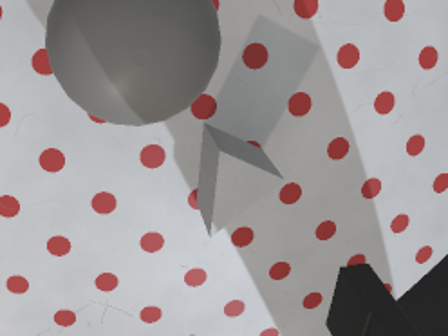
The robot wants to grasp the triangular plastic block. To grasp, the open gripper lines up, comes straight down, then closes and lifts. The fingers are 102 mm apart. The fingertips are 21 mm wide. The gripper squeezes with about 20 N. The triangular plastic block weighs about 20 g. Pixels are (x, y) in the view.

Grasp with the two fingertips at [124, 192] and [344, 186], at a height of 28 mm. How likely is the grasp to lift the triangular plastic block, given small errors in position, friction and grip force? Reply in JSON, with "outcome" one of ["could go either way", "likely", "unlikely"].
{"outcome": "likely"}
